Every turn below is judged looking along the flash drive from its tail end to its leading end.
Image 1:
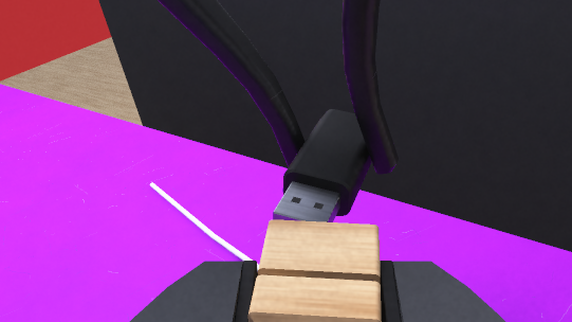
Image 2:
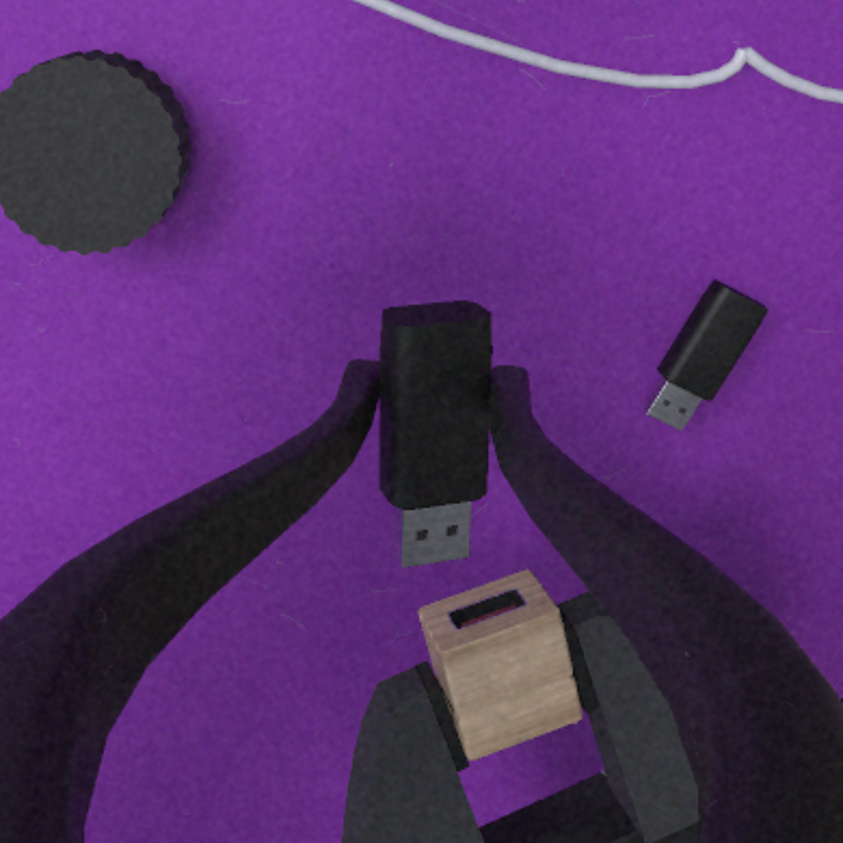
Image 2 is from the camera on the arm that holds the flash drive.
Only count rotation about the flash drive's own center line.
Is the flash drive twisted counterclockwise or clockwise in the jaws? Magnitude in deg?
Counterclockwise, 24°
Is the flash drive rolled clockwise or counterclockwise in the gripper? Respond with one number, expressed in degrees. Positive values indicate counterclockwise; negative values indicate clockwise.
24
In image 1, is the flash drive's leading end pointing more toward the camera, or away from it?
Toward
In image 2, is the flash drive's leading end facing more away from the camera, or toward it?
Away
